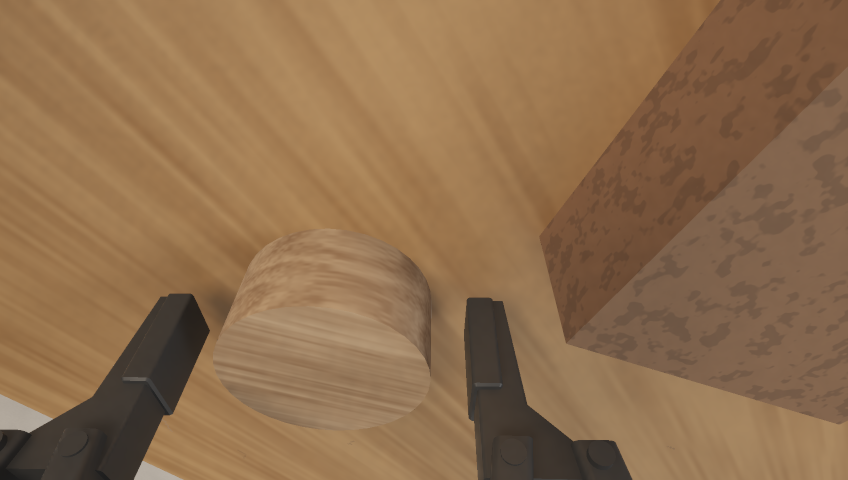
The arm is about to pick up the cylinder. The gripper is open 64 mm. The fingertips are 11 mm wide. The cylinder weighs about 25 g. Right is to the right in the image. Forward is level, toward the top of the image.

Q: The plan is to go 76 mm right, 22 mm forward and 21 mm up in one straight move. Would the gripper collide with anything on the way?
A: Yes
